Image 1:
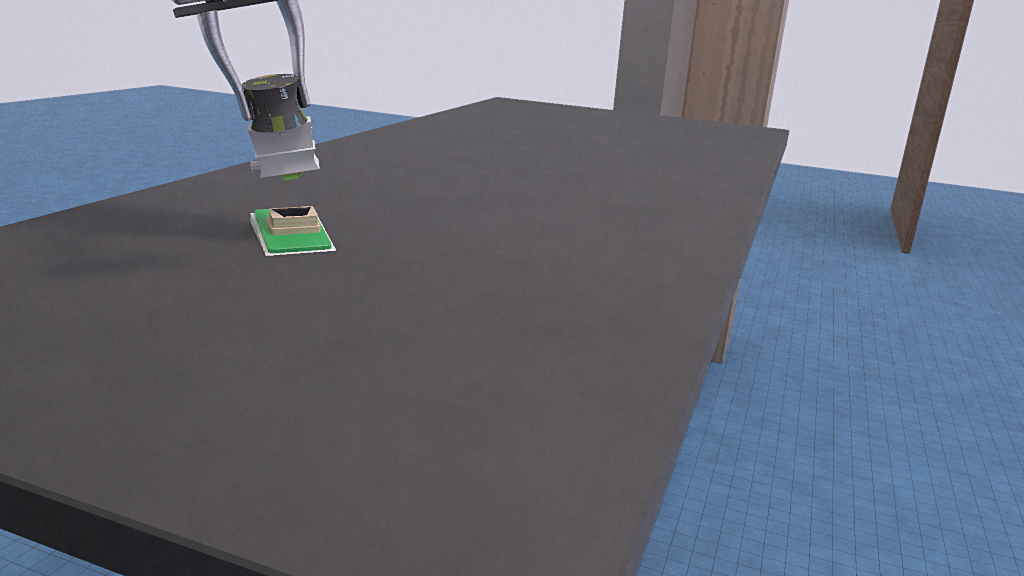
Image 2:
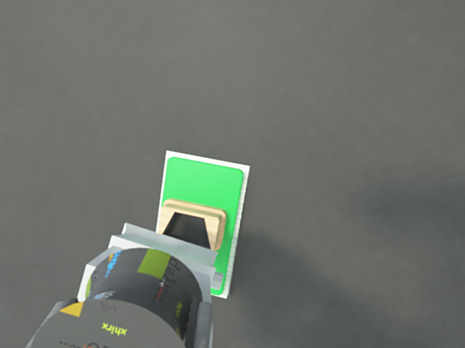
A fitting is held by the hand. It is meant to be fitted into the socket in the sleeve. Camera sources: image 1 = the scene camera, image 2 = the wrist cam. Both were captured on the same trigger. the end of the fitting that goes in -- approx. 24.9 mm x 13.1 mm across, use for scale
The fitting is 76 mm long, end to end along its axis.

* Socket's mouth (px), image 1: (293, 212)
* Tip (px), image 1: (291, 177)
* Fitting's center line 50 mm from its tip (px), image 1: (277, 115)
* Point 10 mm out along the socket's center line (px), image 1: (292, 200)
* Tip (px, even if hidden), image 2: (168, 251)
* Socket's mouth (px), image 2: (187, 229)
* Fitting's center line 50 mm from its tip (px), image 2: (139, 311)
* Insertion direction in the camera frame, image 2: [0.18, -0.13, 0.97]
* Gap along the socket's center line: 28.1 mm
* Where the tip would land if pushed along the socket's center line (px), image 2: (186, 233)
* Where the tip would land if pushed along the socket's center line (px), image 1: (292, 210)
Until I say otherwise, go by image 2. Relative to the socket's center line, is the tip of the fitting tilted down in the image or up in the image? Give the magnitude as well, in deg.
Up, 2 deg
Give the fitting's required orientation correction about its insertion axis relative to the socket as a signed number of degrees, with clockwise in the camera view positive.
-9°
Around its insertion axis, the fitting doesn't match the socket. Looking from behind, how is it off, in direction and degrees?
Clockwise by 9°
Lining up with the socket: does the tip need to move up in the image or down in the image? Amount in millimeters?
Up, 2.4 mm
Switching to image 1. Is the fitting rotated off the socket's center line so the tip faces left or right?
Right
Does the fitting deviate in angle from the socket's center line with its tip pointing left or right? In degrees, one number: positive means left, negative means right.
-10
